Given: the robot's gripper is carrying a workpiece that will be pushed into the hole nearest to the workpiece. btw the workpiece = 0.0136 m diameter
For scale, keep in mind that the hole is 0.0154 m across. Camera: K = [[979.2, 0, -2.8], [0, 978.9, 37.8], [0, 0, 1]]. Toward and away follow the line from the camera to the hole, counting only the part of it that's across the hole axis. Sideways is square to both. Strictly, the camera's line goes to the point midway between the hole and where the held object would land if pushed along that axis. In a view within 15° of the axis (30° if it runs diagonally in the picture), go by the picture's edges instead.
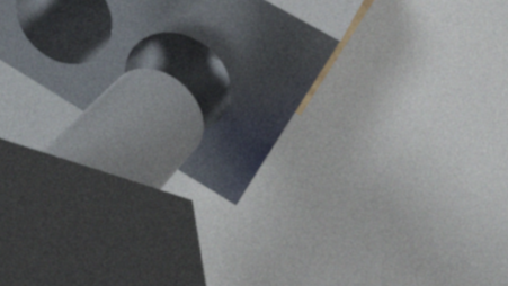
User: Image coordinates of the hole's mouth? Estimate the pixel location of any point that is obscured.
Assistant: [176, 83]
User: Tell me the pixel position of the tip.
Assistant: [155, 114]
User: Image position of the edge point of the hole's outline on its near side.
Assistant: [206, 45]
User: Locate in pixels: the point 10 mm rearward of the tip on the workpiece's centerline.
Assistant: [119, 152]
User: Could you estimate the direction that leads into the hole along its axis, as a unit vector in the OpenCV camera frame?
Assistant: [0.50, -0.41, 0.77]
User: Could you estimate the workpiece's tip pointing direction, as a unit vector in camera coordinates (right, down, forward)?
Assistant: [0.57, -0.42, 0.70]
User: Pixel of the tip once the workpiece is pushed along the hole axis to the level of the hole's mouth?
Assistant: [175, 89]
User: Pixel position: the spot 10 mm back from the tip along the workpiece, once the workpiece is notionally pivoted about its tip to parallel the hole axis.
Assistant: [125, 152]
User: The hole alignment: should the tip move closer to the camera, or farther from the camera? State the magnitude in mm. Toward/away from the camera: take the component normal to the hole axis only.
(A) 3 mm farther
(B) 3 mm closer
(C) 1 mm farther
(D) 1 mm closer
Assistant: D
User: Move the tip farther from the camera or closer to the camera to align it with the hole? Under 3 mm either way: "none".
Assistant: none
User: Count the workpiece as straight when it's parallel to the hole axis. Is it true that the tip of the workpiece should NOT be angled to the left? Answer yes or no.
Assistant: no
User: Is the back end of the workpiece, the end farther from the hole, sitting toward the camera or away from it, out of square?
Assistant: Away from it
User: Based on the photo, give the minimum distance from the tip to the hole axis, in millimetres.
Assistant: 1
